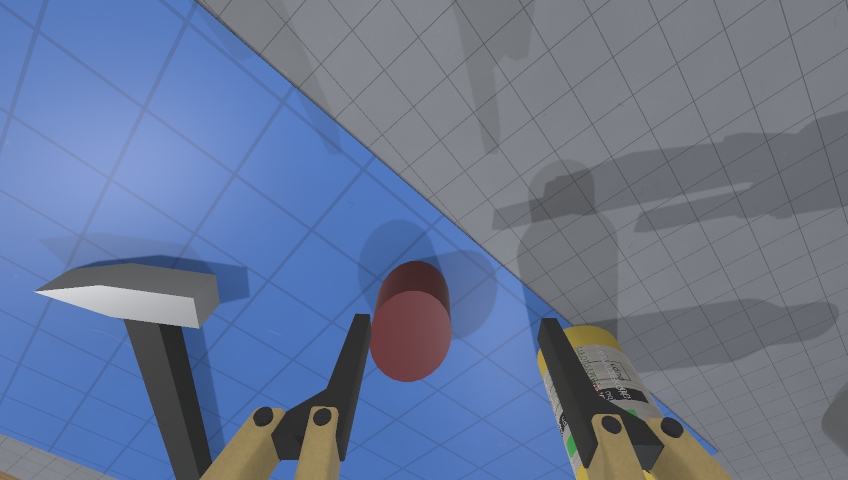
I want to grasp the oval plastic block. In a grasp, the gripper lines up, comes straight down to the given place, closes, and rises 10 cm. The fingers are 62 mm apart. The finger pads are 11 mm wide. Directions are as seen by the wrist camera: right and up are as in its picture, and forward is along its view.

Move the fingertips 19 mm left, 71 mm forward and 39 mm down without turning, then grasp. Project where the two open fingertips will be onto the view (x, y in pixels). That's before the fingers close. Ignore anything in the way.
[355, 363] and [464, 366]

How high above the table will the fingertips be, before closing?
14 mm

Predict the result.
A finger catches its edge, and pushes it aside.

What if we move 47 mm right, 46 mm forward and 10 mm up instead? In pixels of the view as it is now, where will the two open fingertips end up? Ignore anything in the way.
[479, 283] and [604, 285]

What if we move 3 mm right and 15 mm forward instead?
[382, 316] and [533, 319]
